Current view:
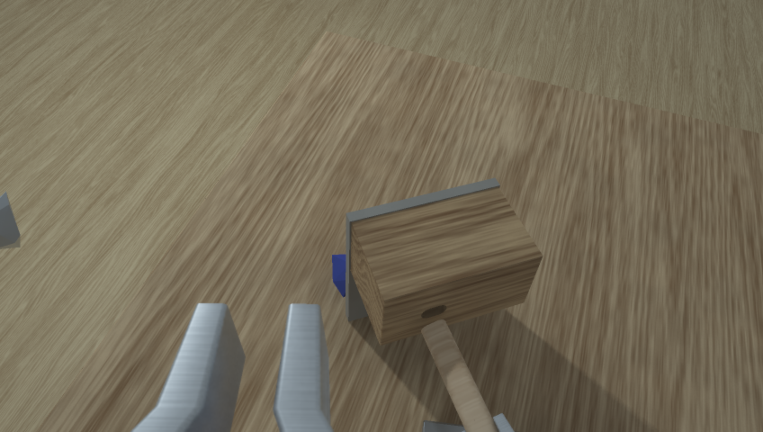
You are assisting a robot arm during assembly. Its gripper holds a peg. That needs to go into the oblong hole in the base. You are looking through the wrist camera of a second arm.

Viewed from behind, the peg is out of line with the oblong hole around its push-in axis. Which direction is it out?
Counterclockwise

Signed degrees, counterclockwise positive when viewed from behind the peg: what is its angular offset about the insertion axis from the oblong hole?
+18

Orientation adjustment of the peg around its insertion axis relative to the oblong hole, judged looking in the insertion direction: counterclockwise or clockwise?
clockwise

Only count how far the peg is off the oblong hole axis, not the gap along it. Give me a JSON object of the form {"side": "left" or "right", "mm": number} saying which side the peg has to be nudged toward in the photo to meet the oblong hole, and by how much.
{"side": "right", "mm": 3.8}

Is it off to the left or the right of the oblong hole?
left

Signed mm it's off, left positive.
3.8 mm
